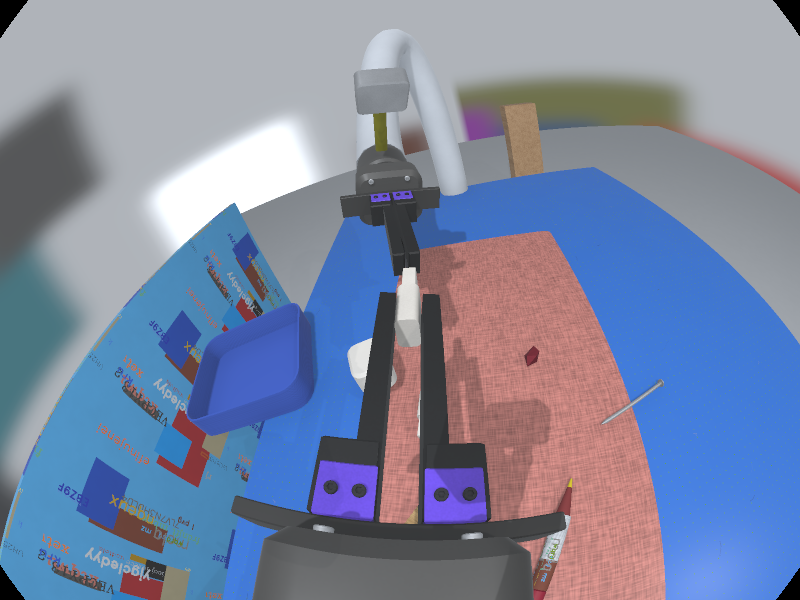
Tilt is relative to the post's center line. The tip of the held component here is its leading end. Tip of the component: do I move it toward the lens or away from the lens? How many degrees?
Away from the lens, 6°
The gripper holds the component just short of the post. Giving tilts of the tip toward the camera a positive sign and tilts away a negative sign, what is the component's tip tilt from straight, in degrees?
+6°
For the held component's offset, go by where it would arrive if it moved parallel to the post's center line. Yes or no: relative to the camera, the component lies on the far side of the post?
No
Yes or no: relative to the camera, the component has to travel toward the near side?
No
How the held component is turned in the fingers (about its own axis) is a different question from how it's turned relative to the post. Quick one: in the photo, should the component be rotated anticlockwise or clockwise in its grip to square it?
It should be rotated clockwise in its grip.
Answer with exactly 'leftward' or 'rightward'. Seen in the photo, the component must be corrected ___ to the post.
leftward
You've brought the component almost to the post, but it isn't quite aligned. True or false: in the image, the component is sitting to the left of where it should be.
False
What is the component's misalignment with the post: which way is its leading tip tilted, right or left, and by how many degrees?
Right, 7 degrees
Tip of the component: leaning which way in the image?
Right
